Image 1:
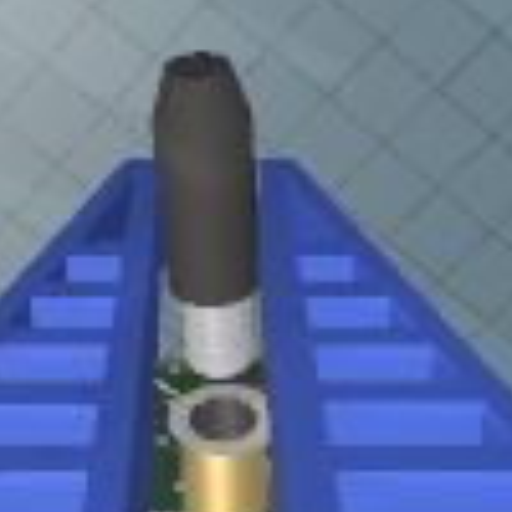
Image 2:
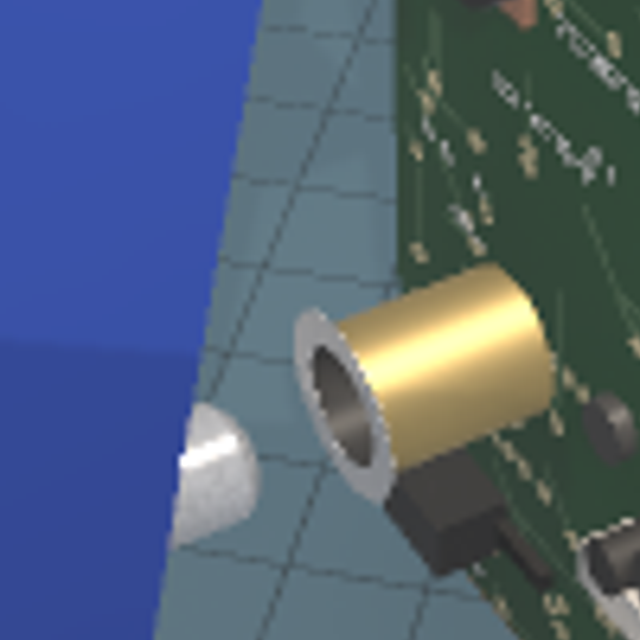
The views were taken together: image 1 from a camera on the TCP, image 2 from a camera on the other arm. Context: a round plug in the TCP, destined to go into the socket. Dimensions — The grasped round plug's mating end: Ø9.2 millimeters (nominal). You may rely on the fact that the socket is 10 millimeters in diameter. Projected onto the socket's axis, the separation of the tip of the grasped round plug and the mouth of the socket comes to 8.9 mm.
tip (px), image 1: (220,363)
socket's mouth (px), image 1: (223,418)
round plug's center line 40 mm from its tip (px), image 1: (200,106)
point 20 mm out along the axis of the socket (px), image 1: (218,298)
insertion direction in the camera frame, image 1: [0.04, 0.93, 0.36]
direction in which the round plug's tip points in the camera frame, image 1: [0.07, 0.92, 0.39]
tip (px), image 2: (239,454)
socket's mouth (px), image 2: (342,406)
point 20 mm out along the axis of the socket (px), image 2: (105,501)
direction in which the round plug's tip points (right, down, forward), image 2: [0.86, -0.30, 0.42]
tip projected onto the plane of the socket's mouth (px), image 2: (343,413)
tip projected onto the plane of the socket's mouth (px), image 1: (222,415)
